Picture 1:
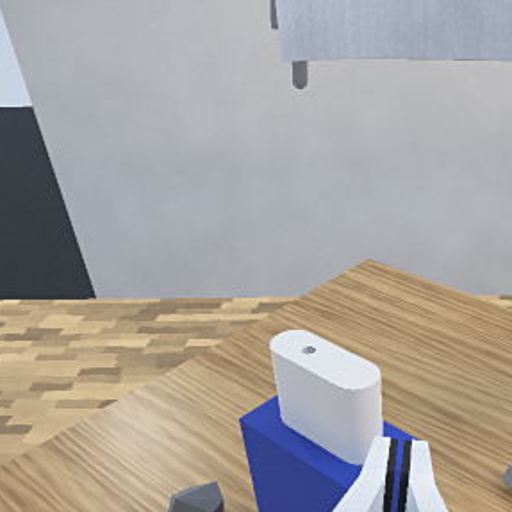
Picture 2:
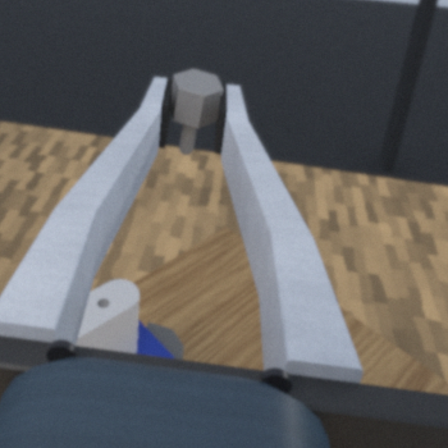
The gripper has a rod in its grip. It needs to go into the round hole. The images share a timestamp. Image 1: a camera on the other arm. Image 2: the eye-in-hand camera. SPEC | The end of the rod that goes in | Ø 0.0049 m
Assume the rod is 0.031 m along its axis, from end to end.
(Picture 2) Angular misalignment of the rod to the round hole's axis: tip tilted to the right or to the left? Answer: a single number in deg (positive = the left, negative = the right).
4.2
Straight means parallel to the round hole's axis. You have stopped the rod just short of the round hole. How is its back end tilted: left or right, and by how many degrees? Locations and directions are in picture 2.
Right, 4.2°
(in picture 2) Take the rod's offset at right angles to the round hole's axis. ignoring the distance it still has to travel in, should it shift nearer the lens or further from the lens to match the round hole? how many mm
further from the lens, 7.2 mm
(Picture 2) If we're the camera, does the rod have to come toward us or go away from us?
away from us
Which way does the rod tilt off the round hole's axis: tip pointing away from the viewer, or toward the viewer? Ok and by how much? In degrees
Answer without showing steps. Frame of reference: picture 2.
5.1° away
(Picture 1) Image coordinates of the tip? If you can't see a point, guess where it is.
(300, 89)
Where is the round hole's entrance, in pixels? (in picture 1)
(308, 350)
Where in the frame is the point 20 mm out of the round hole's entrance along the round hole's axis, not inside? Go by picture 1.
(303, 302)
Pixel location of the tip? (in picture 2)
(185, 153)
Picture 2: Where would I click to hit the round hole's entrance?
(103, 303)
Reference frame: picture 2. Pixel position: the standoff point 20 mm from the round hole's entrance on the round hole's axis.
(104, 267)
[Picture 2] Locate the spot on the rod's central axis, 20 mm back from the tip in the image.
(193, 107)
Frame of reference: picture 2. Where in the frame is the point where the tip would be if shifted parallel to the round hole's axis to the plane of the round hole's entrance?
(171, 319)
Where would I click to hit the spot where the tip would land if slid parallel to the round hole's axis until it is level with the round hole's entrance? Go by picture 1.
(321, 308)
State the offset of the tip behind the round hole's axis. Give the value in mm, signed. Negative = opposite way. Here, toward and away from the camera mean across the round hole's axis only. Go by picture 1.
29.4
